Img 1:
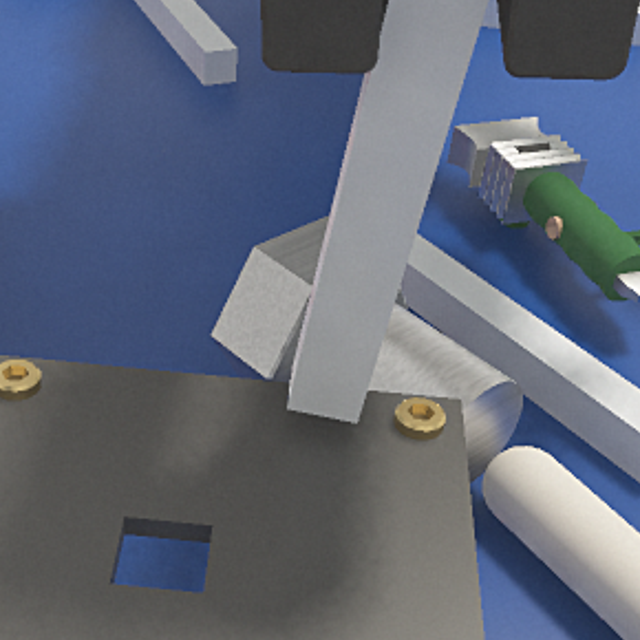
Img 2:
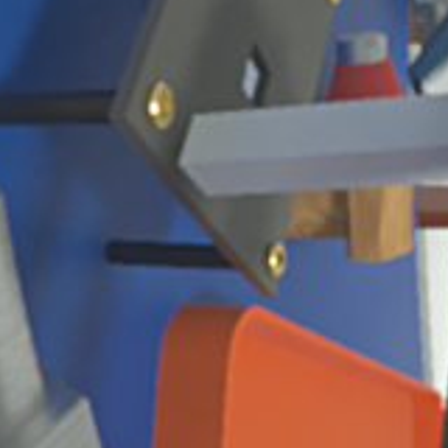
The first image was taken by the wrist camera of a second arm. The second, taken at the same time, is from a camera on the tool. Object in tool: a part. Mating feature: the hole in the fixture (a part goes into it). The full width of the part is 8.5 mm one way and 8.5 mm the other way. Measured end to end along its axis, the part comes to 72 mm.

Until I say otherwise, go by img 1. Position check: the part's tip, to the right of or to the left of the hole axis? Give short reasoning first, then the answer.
Tip at (324, 393), hole at (162, 553)
Gap along the axis ≈ 2.5 mm
Pushed straight in, it lands at (322, 409)
Its miss has a component of 145.7 px to the right
Scale that way ≈ 8.8 px/mm
Offset = 145.7 / 8.8 = 16.6 mm
Answer: right
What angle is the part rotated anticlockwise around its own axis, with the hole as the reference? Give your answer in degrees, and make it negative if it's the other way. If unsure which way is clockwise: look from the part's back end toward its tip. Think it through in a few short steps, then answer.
Across its tip, its midline runs from (289, 386) to (359, 400)
Matched to the hole, that would run from (289, 387) to (359, 399)
So it's rolled about 2° clockwise
Answer: -2
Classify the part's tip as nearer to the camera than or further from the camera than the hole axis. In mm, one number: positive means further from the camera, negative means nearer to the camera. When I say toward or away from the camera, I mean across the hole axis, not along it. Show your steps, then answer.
Img 1: tip at (324, 393), hole at (162, 553)
Img 2: tip at (200, 155), hole at (257, 78)
Let g be the gap along the axis, d the offset away from img 1's camera, and s the offset to the right in img 1
s ≈ 16.6 mm
In img 1 it looks 19.5 mm out along the axis: 0.68 g + 0.73 d - 0.07 s = 19.5
In img 2 it looks -9.1 mm out along the axis: 0.92 g - 0.24 d - 0.32 s = -9.1
Solving: g = 2.6 mm, d = 25.9 mm
Answer: 25.9
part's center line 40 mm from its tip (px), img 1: (411, 79)
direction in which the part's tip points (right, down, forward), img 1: [-0.15, 0.72, 0.68]
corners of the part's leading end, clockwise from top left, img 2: (194, 115), (219, 148), (206, 195), (179, 164)
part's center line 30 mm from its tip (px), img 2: (387, 142)
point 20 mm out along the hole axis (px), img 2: (362, 75)
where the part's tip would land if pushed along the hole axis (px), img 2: (185, 155)
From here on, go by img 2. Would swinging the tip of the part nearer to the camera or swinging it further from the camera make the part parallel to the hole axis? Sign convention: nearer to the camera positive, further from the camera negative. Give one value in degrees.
5
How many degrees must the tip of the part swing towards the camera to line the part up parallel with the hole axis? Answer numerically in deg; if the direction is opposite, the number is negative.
5
